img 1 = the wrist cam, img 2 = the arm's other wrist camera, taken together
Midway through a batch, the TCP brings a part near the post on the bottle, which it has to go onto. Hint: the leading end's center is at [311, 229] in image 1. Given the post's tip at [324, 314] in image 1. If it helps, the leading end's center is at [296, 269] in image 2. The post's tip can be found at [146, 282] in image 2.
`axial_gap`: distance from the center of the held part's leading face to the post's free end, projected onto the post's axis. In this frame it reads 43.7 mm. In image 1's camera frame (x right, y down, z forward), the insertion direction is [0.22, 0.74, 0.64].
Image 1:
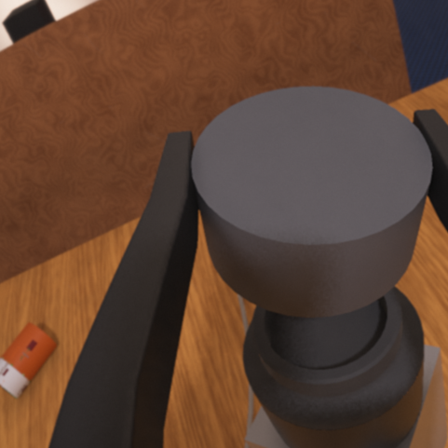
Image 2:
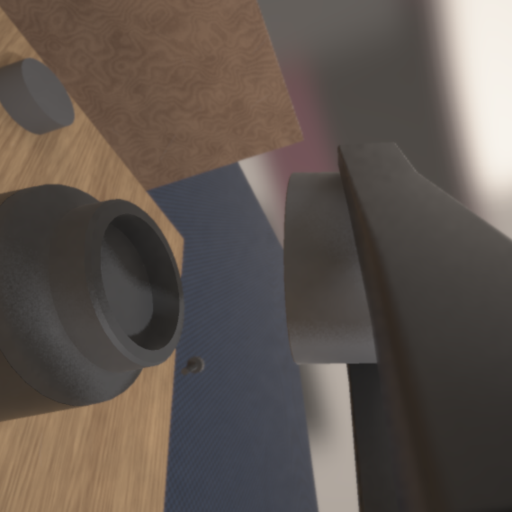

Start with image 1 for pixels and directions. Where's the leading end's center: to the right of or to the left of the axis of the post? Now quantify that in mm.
right, 2 mm
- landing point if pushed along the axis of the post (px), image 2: [144, 299]
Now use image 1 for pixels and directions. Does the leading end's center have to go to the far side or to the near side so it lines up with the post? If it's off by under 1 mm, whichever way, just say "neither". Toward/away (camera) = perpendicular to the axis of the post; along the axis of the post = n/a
far side
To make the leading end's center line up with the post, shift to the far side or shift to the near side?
far side
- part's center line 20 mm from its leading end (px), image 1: [311, 168]
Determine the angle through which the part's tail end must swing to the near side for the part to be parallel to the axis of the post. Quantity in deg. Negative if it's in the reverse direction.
-4.5
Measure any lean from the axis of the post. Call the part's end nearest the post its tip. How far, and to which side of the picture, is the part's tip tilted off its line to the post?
9.5° to the left
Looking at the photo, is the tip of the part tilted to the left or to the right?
To the left.
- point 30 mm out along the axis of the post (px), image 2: [247, 261]
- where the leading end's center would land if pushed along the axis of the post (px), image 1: [334, 326]
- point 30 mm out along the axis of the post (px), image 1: [308, 252]
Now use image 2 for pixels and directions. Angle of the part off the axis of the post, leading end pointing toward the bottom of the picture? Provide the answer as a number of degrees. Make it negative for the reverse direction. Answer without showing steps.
-10.3
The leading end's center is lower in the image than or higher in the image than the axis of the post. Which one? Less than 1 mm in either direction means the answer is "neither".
lower
